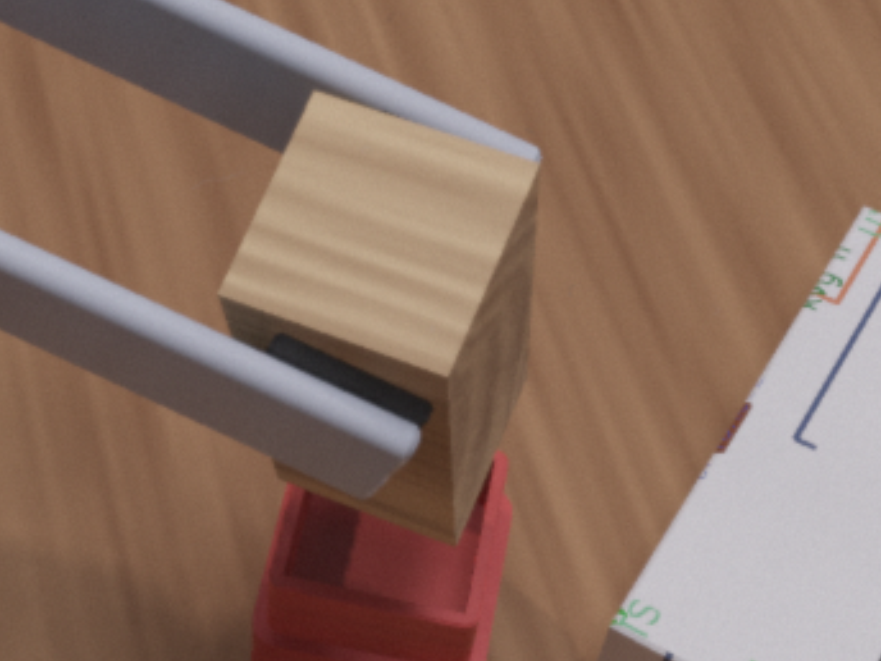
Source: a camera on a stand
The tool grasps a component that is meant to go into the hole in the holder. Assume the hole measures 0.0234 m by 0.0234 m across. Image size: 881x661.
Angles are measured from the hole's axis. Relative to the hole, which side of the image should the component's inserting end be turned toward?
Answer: Left
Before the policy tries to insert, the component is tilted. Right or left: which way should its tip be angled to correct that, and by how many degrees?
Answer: Left, 5 degrees
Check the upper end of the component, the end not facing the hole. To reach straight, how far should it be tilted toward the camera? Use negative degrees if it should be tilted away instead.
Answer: -14°
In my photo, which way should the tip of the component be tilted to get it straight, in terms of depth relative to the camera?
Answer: Toward the camera
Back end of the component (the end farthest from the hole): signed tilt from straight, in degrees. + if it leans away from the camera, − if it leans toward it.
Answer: -14°
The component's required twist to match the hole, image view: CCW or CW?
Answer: CCW
